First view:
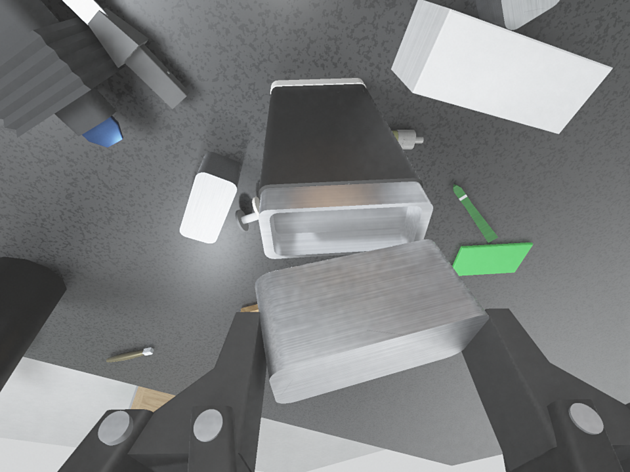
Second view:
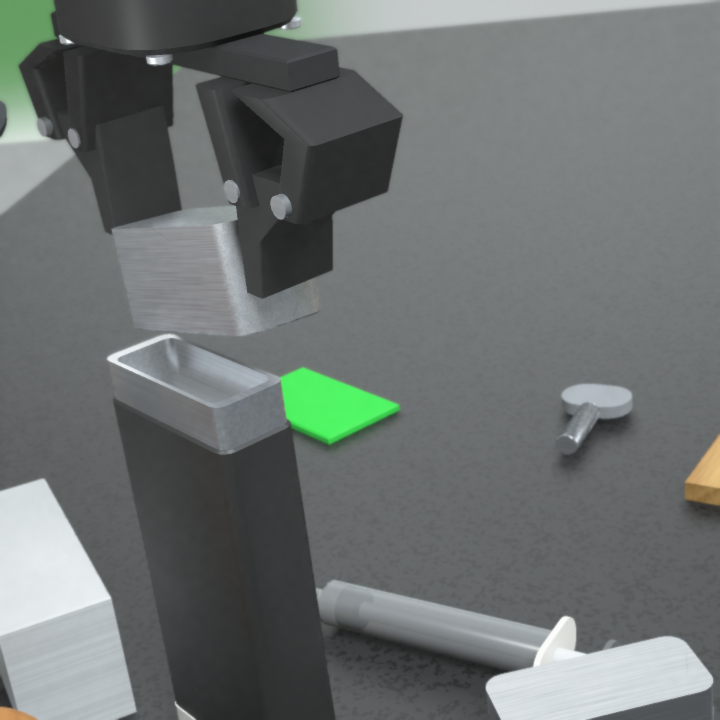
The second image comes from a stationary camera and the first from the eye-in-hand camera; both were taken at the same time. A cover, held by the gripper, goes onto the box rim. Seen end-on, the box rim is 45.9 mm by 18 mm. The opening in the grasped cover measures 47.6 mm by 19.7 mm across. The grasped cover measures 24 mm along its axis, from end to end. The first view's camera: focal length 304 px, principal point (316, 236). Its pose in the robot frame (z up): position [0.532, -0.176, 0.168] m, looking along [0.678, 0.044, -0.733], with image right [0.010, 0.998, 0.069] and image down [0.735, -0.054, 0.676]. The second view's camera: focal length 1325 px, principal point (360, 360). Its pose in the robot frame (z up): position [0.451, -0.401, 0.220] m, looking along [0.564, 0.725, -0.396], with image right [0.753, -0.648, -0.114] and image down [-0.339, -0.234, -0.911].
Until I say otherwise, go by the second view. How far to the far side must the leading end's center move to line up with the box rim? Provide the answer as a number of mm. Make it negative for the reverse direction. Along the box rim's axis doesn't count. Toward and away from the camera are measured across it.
-5.7

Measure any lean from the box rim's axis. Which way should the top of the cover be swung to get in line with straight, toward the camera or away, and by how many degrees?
Toward the camera, 11°

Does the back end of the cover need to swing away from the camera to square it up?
No

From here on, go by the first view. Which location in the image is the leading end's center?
(347, 279)

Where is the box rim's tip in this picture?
(345, 232)

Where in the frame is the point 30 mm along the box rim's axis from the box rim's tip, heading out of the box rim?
(365, 330)

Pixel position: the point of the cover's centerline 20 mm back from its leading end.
(375, 346)

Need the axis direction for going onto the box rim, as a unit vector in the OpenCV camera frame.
[-0.07, -0.68, 0.73]

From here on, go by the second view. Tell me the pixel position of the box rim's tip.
(190, 368)

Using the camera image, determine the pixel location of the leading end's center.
(224, 319)

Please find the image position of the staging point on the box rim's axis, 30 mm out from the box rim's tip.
(167, 240)

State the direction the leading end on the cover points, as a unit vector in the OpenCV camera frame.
[0.19, 0.96, 0.22]

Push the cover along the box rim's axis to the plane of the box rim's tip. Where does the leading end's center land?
(230, 351)

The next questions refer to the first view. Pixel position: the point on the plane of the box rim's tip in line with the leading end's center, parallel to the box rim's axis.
(343, 259)

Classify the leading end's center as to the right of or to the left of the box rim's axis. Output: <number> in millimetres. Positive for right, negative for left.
-1.9

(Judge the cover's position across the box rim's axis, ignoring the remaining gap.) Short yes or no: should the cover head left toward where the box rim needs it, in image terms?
No
